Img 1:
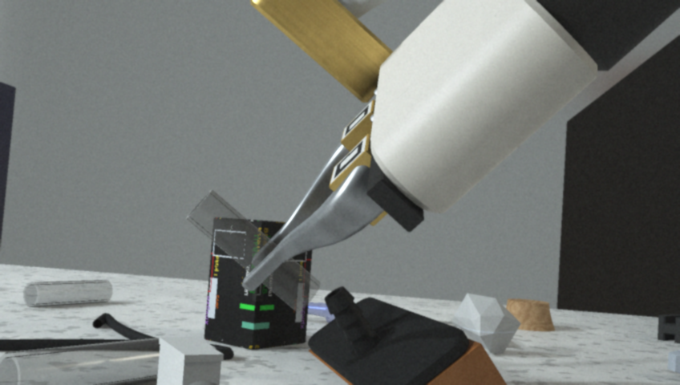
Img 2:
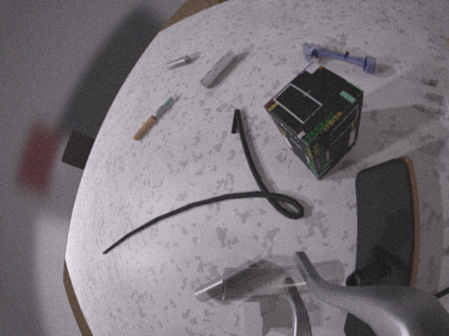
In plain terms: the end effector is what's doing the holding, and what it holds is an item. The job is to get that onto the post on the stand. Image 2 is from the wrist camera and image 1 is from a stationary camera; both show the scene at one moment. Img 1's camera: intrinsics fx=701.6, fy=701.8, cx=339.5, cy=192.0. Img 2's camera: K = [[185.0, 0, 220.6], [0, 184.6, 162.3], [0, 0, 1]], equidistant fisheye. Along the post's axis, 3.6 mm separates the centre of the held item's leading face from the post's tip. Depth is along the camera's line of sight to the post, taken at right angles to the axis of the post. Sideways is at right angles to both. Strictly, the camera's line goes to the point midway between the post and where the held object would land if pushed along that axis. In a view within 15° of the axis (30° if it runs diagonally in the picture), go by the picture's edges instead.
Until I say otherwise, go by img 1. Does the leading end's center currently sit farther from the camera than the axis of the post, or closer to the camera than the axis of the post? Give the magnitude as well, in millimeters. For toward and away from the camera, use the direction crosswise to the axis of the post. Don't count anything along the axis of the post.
3.5 mm farther

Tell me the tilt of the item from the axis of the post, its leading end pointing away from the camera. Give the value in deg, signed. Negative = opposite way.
4

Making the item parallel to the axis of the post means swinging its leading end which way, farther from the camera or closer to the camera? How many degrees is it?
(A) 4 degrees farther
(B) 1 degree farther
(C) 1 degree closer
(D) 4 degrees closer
D

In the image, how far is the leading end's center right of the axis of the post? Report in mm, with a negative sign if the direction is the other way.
-8.9

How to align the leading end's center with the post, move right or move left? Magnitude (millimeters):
8.9 mm right
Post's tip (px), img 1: (333,293)
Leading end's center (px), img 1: (307,296)
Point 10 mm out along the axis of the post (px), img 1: (319,271)
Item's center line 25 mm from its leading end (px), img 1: (258,254)
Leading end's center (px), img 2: (336,273)
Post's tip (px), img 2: (352,282)
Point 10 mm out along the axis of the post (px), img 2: (340,288)
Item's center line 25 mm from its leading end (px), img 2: (290,281)
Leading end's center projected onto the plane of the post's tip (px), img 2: (340,271)
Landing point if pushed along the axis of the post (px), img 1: (313,304)
